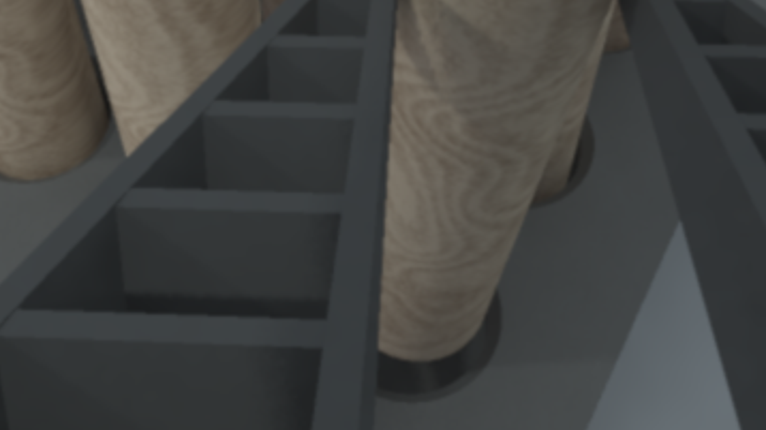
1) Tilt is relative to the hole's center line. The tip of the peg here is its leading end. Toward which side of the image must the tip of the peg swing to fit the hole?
Right
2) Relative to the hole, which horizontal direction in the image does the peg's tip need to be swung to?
Right
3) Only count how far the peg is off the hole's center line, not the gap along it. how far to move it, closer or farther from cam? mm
closer, 1.2 mm
